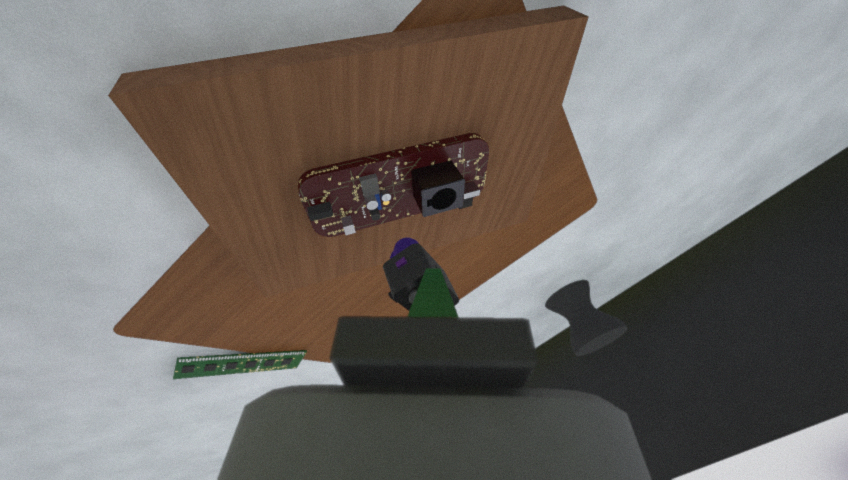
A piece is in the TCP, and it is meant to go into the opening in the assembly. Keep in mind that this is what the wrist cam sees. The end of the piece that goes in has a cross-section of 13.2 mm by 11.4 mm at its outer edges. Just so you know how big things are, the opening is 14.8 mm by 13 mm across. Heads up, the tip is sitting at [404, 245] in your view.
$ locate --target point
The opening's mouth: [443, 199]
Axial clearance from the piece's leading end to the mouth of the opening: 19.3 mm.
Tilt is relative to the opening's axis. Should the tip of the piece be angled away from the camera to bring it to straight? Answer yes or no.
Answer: no
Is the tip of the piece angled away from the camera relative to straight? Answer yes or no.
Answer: yes
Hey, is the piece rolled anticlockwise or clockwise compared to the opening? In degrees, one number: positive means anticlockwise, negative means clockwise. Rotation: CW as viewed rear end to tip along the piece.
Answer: 26
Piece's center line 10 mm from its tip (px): [412, 262]
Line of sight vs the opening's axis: 47°
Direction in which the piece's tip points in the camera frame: [-0.33, -0.64, 0.69]
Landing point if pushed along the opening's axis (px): [392, 214]
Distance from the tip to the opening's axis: 25.0 mm
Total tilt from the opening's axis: 6°
